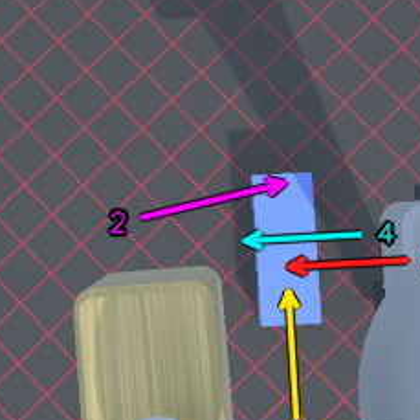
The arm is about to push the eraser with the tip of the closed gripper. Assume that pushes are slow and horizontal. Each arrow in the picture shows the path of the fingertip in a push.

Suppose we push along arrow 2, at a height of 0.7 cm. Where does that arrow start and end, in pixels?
From [142, 217] to [283, 183]

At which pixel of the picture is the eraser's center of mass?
[285, 247]

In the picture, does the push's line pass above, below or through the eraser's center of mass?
Above it

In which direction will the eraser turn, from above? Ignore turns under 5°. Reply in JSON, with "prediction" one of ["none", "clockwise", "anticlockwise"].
{"prediction": "clockwise"}
